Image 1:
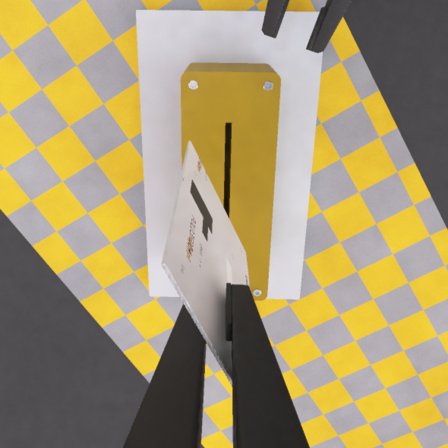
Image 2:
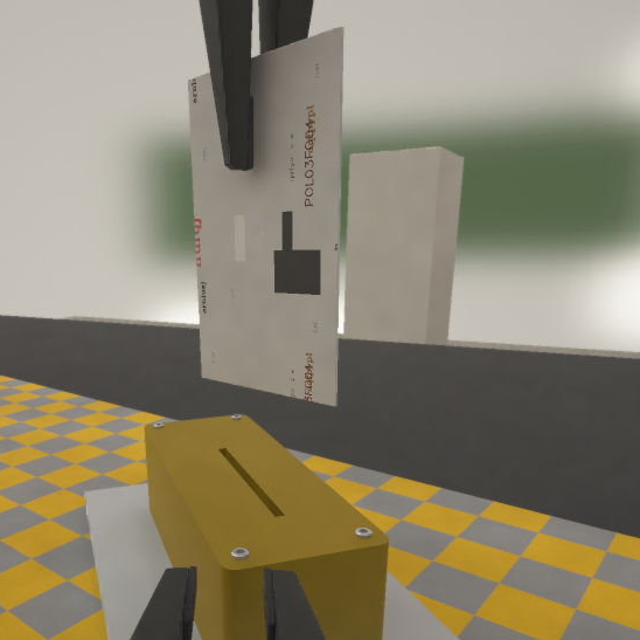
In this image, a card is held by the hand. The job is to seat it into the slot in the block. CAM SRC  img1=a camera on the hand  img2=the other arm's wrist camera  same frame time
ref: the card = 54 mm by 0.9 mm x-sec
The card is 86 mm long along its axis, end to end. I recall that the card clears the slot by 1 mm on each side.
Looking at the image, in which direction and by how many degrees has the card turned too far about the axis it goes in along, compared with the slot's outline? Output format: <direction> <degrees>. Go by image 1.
counterclockwise 25
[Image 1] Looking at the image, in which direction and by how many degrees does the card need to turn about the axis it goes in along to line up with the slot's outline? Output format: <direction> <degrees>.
clockwise 25
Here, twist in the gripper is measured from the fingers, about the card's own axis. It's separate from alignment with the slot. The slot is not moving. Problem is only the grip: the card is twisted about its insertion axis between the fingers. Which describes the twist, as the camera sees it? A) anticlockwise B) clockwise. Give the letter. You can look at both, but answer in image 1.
A
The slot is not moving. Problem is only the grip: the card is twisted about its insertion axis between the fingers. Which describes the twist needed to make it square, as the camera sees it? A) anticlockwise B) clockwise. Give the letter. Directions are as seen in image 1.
B
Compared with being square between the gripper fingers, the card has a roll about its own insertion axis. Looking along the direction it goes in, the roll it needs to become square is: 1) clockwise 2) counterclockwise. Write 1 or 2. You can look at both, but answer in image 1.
1
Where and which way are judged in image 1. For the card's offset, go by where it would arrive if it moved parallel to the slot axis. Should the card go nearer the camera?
No
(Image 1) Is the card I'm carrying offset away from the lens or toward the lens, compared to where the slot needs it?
It's offset toward the lens.
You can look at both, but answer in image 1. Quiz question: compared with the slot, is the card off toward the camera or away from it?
Toward it
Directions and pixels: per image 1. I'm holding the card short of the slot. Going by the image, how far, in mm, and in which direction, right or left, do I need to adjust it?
4 mm, right
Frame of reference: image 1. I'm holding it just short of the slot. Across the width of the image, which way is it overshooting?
To the left.
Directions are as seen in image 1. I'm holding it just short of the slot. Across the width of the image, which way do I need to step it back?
To the right.
